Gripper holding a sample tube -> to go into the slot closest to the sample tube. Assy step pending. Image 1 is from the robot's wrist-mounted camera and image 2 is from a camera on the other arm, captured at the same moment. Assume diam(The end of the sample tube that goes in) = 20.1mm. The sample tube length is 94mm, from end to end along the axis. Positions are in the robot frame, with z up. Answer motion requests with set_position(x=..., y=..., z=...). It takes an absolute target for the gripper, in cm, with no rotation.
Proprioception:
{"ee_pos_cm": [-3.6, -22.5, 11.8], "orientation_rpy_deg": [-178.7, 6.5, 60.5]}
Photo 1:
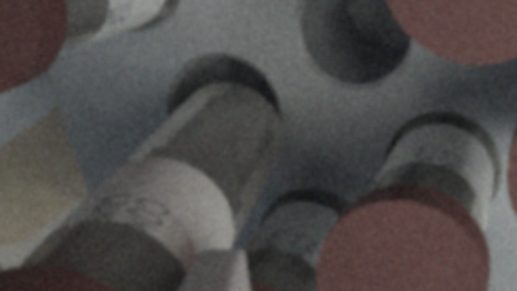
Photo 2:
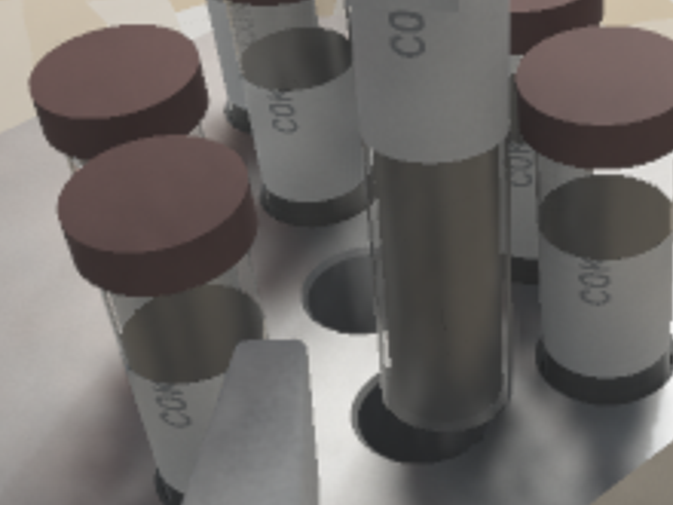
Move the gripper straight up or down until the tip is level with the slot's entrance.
set_position(x=-3.6, y=-22.5, z=11.6)
